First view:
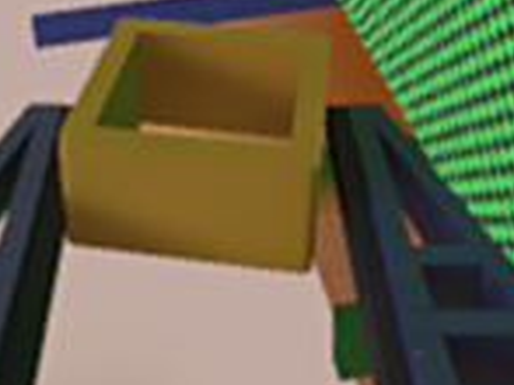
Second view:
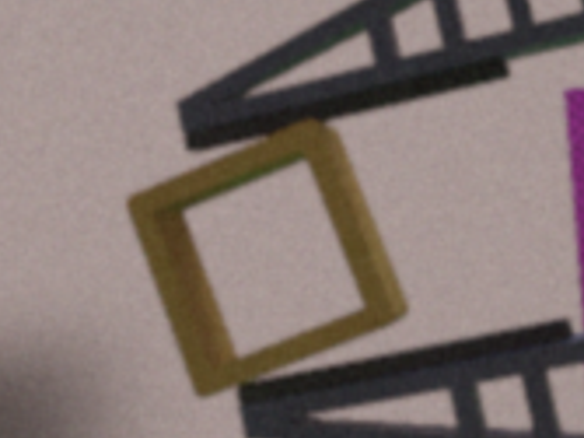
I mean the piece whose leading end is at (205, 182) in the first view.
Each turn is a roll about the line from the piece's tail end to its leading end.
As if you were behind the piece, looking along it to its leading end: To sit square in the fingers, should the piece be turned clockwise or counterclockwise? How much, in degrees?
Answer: 9 deg counterclockwise

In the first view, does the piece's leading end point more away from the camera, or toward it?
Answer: away

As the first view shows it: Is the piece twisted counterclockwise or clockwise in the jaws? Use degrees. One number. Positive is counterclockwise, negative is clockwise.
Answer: -9

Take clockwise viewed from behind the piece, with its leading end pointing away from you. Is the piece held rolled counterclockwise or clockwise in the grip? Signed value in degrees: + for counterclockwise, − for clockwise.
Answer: -9
